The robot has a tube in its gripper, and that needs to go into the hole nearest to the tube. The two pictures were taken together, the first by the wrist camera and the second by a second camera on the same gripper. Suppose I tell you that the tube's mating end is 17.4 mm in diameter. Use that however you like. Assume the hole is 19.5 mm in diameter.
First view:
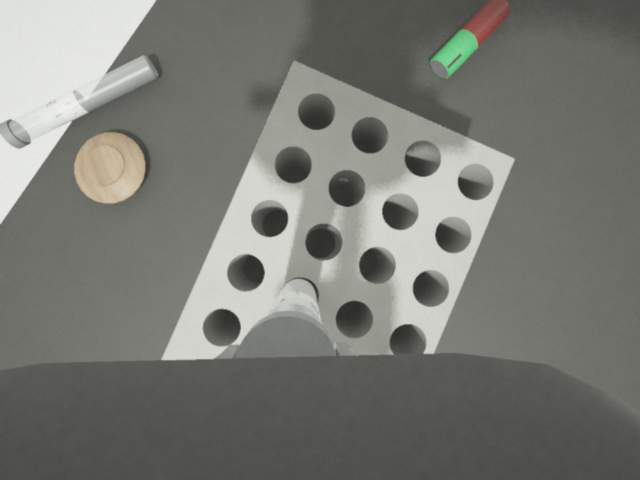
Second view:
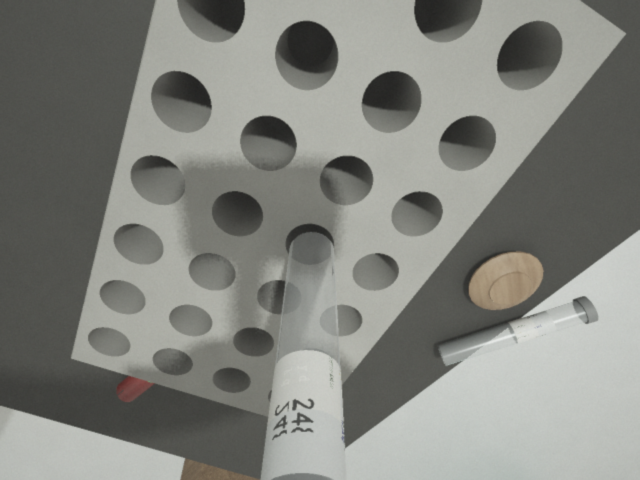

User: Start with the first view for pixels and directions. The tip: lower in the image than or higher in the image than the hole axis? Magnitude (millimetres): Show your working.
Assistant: Tip at (298, 295), hole at (300, 296)
Gap along the axis ≈ 2.9 mm
Pushed straight in, it lands at (298, 295)
Its miss has a component of 1.0 px up in the image
Scale that way ≈ 1.94 px/mm
Offset = 1.0 / 1.94 = 0.5 mm
Final answer: higher, 0.5 mm
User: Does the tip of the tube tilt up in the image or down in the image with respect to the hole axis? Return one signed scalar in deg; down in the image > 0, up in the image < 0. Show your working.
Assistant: Tip at (298, 295)
50 mm back along its center line: (295, 311)
If it were straight, that would be at (295, 311)
The difference has a component of 0.0 px up in the image
At about 2.64 px/mm, that's 0.0 / 2.64 = 0.0 mm
Its tail end leans asin(0.0 / 50) = 0° that way
Final answer: 0
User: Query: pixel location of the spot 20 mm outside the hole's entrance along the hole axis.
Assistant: (299, 301)
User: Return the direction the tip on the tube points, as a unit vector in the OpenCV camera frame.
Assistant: [-0.03, 0.02, 1.00]
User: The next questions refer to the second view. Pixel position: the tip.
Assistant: (311, 249)
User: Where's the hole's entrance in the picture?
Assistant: (309, 244)
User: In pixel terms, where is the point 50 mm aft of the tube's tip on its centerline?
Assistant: (308, 346)
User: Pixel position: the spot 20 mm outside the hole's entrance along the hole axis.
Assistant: (308, 275)
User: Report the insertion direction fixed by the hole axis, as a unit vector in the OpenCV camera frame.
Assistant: [0.00, -0.52, 0.85]
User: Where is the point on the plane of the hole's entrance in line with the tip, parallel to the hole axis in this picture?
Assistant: (312, 246)
